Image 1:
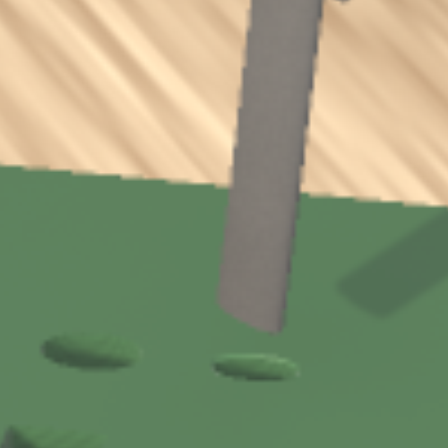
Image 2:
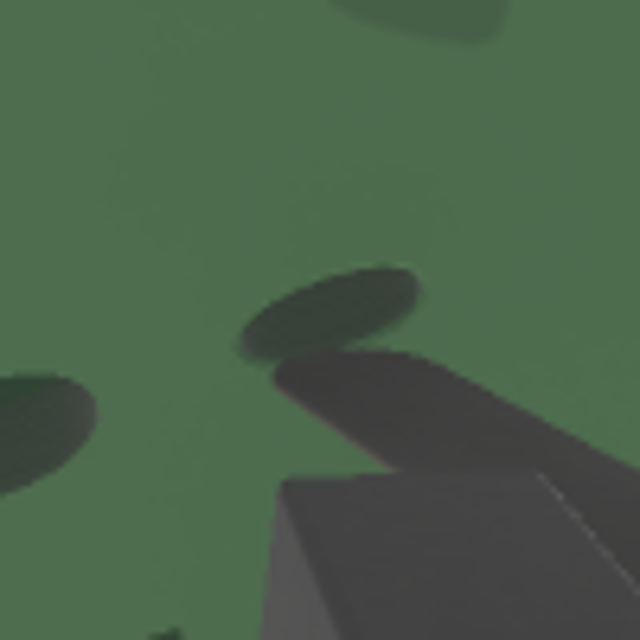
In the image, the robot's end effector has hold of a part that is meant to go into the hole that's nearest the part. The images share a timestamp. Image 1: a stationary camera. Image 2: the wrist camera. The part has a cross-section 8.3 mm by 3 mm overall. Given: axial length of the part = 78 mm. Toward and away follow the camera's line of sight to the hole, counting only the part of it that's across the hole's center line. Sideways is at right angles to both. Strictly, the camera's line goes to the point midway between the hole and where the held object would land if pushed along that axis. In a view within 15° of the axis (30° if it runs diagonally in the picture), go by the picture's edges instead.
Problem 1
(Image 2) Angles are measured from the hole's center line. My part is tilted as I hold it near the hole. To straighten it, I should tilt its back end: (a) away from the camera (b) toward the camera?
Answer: a
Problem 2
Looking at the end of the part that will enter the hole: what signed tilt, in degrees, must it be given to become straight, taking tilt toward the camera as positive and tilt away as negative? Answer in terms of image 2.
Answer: 5°
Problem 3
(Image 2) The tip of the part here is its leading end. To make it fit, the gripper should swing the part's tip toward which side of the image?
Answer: Right
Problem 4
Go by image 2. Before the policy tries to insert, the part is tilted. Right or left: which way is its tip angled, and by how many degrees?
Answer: Left, 8 degrees
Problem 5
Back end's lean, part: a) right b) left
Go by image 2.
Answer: a
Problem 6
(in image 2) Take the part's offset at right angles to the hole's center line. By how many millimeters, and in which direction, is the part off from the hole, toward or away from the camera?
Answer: 1 mm away from the camera
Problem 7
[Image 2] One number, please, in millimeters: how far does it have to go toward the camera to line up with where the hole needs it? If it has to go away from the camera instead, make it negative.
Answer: +1 mm
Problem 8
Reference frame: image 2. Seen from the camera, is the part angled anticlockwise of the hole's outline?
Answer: No
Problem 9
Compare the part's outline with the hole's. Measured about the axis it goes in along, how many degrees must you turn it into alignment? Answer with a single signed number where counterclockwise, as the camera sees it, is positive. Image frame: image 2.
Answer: +24 degrees
